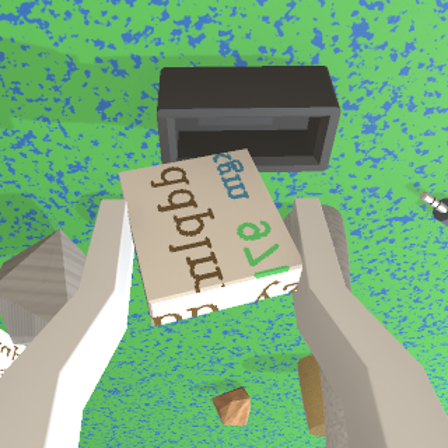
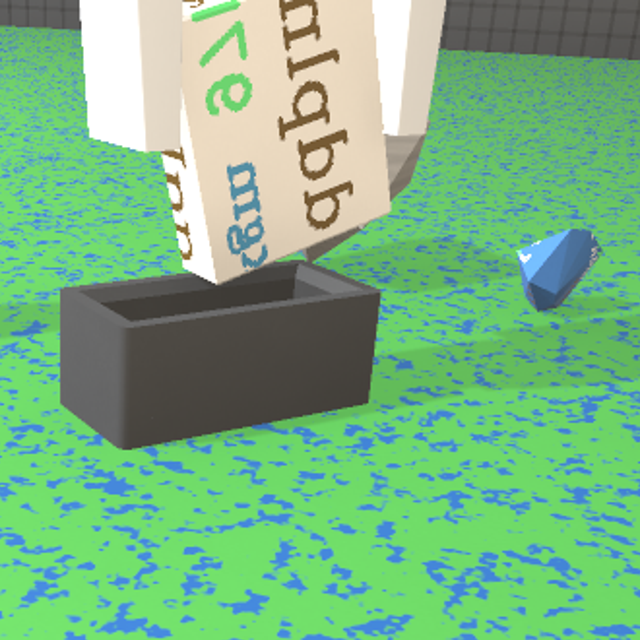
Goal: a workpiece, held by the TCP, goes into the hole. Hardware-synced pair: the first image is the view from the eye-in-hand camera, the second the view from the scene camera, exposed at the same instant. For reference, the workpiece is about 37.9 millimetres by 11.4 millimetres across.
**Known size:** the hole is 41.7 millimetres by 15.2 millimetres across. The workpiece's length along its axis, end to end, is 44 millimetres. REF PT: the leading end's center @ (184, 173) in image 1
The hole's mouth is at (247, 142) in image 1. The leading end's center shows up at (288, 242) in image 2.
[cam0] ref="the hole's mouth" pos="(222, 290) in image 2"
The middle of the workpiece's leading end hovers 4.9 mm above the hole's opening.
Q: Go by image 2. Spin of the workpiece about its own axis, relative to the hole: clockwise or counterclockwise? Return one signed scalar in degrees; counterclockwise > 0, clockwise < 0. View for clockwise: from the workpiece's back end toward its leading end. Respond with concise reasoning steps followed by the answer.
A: Across its leading end, its midline runs from (203, 277) to (369, 209)
Matched to the hole, that would run from (203, 278) to (368, 208)
So it's rolled about 1° clockwise
Final answer: -1
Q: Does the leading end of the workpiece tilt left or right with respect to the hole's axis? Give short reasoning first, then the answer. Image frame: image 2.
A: Leading end at (288, 242)
30 mm back along its center line: (265, 75)
If it were straight, that would be at (302, 67)
The difference has a component of 36.7 px left
At about 5.94 px/mm, that's 36.7 / 5.94 = 6.2 mm
Its back end leans asin(6.2 / 30) = 12° that way, so its leading end points right
Final answer: Right
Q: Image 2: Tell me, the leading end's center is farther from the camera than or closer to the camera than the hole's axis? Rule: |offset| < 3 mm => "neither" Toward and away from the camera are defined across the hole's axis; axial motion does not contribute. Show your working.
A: Image 2: leading end at (288, 242), hole at (222, 290)
Image 1: leading end at (184, 173), hole at (247, 142)
Let g be the gap along the axis, d the offset away from image 2's camera, and s the offset to the right in image 2
s ≈ 11.0 mm
In image 2 it looks 9.1 mm out along the axis: 0.96 g + 0.27 d - 0.01 s = 9.1
In image 1 it looks -19.3 mm across the axis (right is positive): -0.67 d - 0.74 s = -19.3
Solving: g = 4.9 mm, d = 16.7 mm
Final answer: Farther
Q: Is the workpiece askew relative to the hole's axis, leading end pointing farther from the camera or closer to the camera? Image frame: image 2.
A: Farther
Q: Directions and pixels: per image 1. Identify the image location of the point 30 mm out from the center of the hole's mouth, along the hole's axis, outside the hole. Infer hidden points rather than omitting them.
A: (254, 220)
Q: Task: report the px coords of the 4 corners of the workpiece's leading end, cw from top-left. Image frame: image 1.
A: (120, 172), (244, 149), (242, 173), (125, 196)
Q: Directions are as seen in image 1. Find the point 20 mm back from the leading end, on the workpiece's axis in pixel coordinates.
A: (202, 222)
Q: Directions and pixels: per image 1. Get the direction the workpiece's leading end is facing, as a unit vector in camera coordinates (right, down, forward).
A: [-0.28, -0.72, 0.64]
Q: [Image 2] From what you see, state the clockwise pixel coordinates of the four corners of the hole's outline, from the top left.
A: (93, 292), (296, 267), (346, 287), (136, 316)
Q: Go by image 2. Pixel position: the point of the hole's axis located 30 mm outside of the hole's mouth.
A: (232, 107)
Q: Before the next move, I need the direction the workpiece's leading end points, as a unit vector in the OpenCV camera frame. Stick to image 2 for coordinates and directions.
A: [0.20, 0.83, 0.53]
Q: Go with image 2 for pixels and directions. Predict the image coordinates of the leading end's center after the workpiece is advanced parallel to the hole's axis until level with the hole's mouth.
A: (286, 268)
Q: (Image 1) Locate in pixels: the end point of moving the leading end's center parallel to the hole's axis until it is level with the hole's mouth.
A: (184, 161)
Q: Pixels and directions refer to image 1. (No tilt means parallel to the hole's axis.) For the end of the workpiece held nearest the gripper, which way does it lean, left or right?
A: right
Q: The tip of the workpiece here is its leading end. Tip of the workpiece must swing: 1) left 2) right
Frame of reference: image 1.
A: 2
